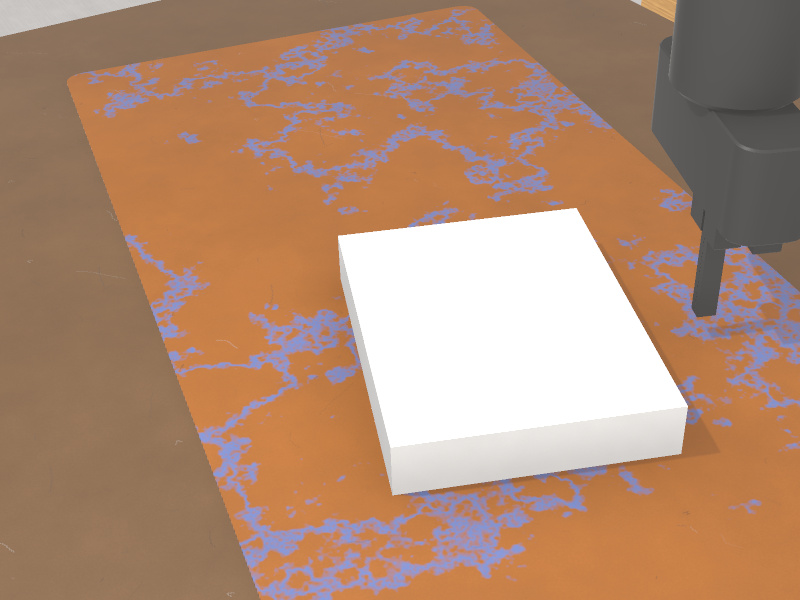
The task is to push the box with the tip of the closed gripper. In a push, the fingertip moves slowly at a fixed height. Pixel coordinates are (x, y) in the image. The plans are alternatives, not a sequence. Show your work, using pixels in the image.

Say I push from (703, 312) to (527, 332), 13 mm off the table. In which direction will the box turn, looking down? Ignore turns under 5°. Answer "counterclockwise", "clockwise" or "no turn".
Center of mass: (494, 335)
The line of the push goes through the center of mass.
That leaves almost no lever to turn it.
Answer: no turn

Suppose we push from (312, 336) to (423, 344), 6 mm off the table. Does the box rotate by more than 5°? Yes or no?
Center of mass: (494, 335)
Looking along the push, its line passes 2 mm right of the center of mass.
That leaves almost no lever to turn it.
Answer: No

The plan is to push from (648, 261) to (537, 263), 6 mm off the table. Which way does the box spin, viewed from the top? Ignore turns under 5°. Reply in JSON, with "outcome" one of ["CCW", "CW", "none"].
Center of mass: (494, 335)
Looking along the push, its line passes 68 mm right of the center of mass.
Pushing on the right turns it counterclockwise.
Answer: {"outcome": "CCW"}

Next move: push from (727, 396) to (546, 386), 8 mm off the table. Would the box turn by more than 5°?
Center of mass: (494, 335)
Looking along the push, its line passes 28 mm left of the center of mass.
Pushing on the left turns it clockwise.
Answer: Yes

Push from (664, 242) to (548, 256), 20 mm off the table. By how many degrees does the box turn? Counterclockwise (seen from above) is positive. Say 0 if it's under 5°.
Center of mass: (494, 335)
Looking along the push, its line passes 48 mm right of the center of mass.
Pushing on the right turns it counterclockwise.
Answer: 11

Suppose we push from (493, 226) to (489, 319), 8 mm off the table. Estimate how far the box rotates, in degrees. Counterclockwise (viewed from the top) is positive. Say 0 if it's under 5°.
Center of mass: (494, 335)
Looking along the push, its line passes 2 mm right of the center of mass.
That leaves almost no lever to turn it.
Answer: 0

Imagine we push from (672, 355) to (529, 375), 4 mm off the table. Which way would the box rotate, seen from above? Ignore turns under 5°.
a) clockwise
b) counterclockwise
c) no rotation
Center of mass: (494, 335)
Looking along the push, its line passes 20 mm left of the center of mass.
Pushing on the left turns it clockwise.
Answer: a

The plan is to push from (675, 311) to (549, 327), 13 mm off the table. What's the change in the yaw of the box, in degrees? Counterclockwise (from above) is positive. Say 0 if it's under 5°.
Center of mass: (494, 335)
Looking along the push, its line passes 1 mm right of the center of mass.
That leaves almost no lever to turn it.
Answer: 0
